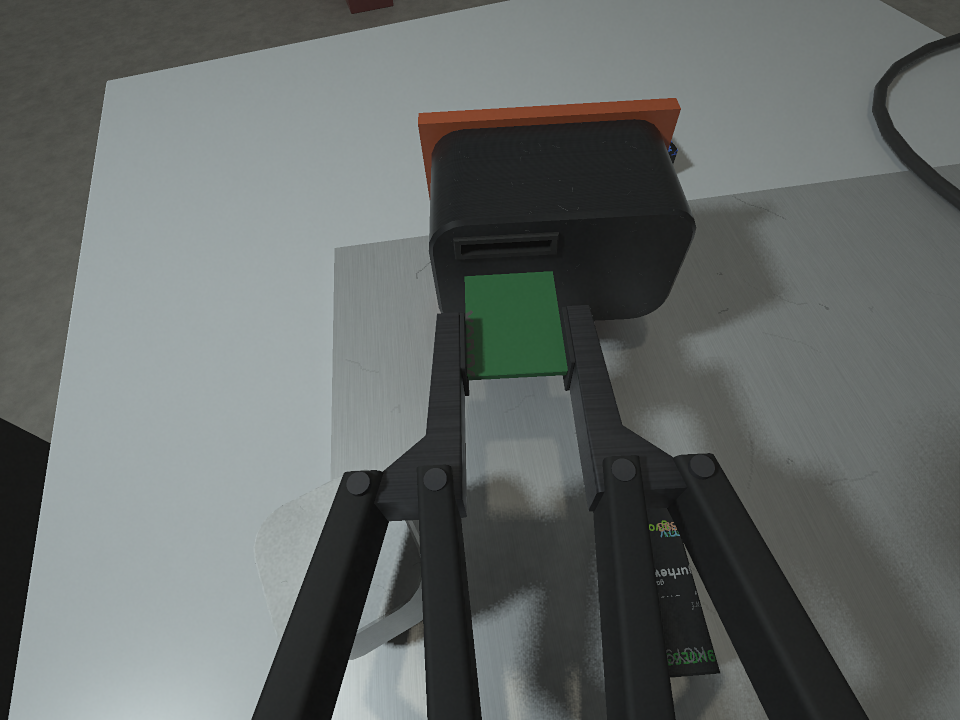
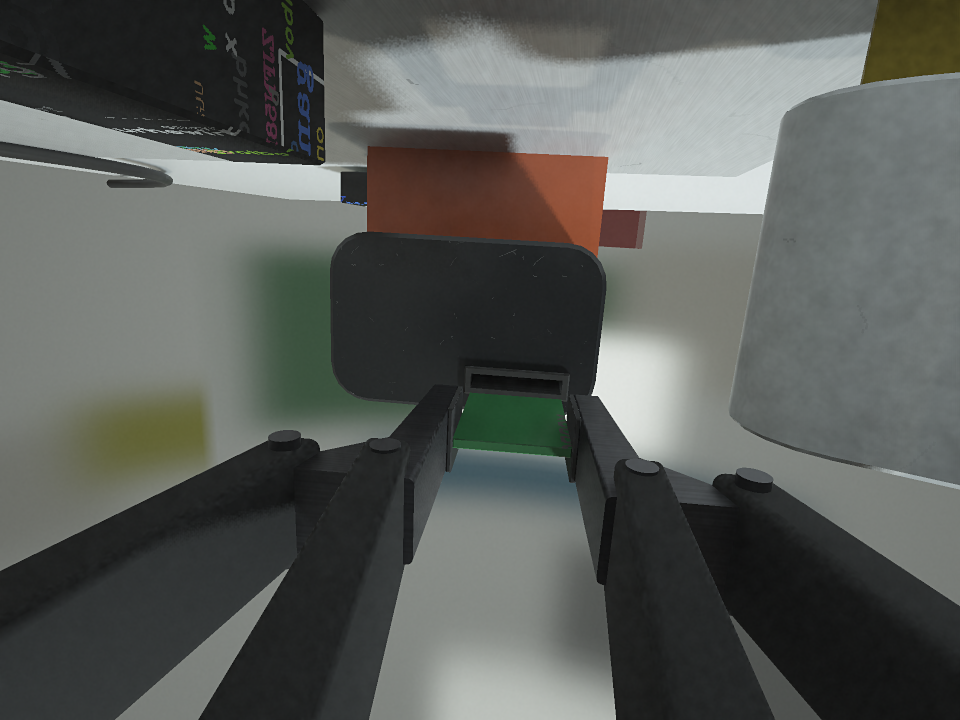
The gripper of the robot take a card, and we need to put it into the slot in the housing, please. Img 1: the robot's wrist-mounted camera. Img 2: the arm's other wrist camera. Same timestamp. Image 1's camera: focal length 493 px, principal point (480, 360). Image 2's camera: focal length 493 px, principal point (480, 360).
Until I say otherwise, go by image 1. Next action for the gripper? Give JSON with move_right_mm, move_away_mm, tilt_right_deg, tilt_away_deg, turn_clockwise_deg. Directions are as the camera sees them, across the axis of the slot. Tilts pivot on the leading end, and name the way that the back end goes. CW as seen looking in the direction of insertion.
{"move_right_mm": 0.0, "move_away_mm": 0.9, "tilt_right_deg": 0, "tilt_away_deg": 0, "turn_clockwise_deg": 0}

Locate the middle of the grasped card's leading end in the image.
(508, 275)

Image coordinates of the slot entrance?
(506, 248)

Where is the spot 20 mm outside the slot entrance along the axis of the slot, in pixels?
(510, 301)

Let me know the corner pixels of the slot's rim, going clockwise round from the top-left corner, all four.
(460, 245), (552, 240), (550, 250), (461, 255)

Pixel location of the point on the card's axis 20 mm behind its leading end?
(513, 335)

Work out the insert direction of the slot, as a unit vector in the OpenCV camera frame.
[-0.03, -0.84, 0.54]

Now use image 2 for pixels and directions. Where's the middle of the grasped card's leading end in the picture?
(514, 399)

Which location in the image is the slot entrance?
(515, 384)

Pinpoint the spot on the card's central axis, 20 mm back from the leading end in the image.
(513, 426)

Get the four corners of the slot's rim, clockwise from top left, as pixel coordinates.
(470, 373), (562, 380), (561, 395), (470, 387)

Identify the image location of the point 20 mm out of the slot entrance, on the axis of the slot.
(514, 406)

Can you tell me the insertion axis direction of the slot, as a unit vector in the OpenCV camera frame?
[0.09, -0.23, 0.97]

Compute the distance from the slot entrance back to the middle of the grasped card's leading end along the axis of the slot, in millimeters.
12

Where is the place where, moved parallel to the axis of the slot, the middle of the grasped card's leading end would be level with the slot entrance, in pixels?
(515, 387)

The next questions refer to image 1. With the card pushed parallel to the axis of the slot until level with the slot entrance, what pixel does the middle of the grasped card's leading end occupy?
(505, 245)
